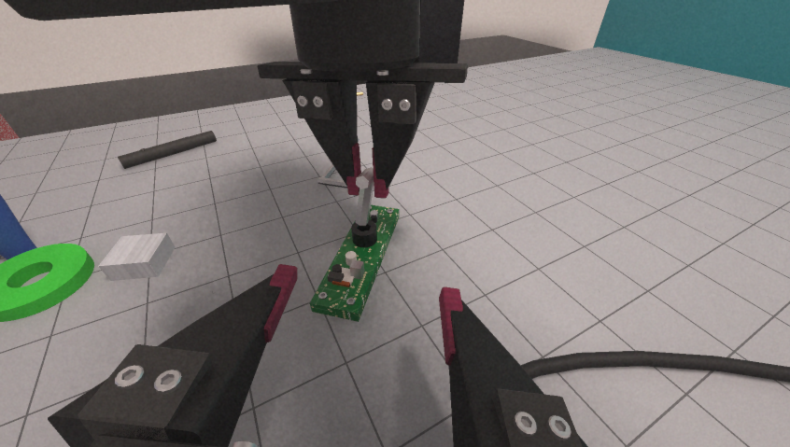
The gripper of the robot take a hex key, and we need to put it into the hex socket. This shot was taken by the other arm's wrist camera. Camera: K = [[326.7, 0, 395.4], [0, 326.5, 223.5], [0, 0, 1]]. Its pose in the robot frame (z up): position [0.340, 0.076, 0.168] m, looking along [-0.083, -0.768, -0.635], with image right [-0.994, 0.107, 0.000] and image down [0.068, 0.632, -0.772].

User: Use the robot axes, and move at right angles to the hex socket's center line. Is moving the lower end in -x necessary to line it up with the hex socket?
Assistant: yes
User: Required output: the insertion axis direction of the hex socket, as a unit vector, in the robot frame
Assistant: [0.00, 0.00, -1.00]
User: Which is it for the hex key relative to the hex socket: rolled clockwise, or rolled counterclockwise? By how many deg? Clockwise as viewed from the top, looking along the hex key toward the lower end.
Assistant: Unclear from this view: somewhere between 11 degrees clockwise and 18 degrees counterclockwise. A closer look or another angle would help.
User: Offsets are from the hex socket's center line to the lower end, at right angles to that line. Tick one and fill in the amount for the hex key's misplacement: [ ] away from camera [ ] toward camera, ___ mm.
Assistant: Toward camera, 3.9 mm
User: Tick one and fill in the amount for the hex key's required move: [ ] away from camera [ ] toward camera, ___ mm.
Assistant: Away from camera, 3.9 mm
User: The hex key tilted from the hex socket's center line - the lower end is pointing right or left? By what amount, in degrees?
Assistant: left, 11 degrees
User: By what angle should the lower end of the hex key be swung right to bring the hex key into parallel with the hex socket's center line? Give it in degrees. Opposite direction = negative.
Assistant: +11
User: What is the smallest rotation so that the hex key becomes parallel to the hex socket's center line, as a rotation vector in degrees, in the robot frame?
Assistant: [-8, 11, 0]
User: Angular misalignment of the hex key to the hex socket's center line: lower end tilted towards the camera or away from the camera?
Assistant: towards
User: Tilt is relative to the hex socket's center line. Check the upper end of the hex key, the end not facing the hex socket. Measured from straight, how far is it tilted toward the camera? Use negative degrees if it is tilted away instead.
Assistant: -8°
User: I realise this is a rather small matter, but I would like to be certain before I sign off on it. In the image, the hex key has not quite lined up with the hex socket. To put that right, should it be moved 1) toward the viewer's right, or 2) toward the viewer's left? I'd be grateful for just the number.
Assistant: 1
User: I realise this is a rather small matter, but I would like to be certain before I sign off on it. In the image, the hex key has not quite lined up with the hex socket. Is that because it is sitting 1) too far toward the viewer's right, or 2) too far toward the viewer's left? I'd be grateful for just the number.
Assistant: 2
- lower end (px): [361, 223]
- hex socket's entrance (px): [364, 226]
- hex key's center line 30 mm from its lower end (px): [368, 177]
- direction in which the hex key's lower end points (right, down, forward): [-0.18, 0.85, 0.50]
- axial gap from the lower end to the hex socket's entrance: 6.4 mm
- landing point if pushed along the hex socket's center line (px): [362, 231]
